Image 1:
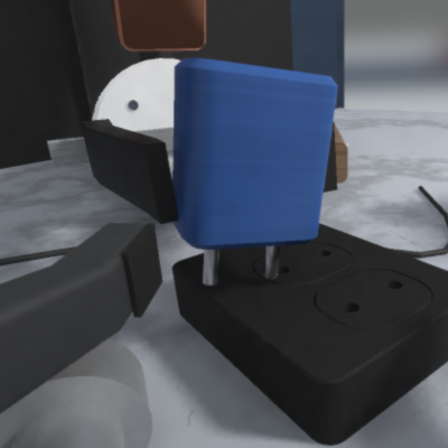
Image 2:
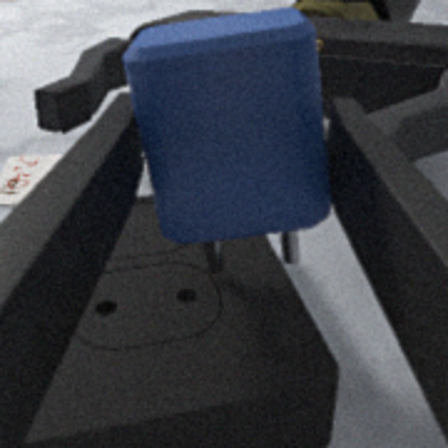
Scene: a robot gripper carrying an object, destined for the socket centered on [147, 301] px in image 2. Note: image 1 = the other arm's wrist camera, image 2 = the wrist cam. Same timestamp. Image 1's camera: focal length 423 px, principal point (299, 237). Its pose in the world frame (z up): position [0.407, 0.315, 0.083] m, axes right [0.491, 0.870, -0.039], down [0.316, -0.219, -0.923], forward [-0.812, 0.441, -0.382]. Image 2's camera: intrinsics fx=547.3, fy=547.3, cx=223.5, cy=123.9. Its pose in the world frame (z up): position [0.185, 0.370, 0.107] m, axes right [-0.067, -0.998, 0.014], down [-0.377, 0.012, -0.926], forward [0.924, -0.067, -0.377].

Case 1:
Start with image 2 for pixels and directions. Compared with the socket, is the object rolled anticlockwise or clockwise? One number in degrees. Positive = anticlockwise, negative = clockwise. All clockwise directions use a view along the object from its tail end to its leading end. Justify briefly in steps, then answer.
Across its leading end, its midline runs from (208, 270) to (300, 259)
Matched to the socket, that would run from (209, 277) to (297, 253)
So it's rolled about 14° clockwise
So: -14

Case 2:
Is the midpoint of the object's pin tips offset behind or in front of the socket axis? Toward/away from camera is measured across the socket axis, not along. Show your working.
Image 2: leading end at (253, 265), socket at (147, 301)
Image 1: leading end at (241, 280), socket at (303, 261)
Let g be the gap along the axis, d the offset away from image 2's camera, and s the offset to the right in image 2
s ≈ 25.9 mm
In image 2 it looks 6.2 mm out along the axis: 0.77 g + 0.64 d - 0.08 s = 6.2
In image 1 it looks -5.0 mm out along the axis: 0.9 g - 0.39 d - 0.2 s = -5.0
Solving: g = 3.8 mm, d = 8.3 mm
So: behind

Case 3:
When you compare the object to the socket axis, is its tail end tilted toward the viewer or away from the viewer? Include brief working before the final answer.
If it were straight, the object would be seen about 54° from end-on
It's seen about 55° from end-on
Its tail end leans 55 - 54 = 1° away from the viewer, so its leading end points toward the viewer
So: away

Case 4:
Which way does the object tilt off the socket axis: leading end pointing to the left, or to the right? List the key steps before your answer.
Leading end at (253, 265)
50 mm back along its center line: (224, 73)
If it were straight, that would be at (261, 72)
The difference has a component of 36.8 px to the left
At about 4.61 px/mm, that's 36.8 / 4.61 = 8.0 mm
Its tail end leans asin(8.0 / 50) = 9° that way, so its leading end points to the right
So: right
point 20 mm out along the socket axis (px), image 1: (301, 207)
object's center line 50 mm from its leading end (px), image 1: (254, 110)
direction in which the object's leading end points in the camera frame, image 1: [-0.12, 0.94, 0.33]
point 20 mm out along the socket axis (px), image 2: (143, 229)
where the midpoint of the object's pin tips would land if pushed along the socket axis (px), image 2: (253, 277)
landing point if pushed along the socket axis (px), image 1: (242, 291)
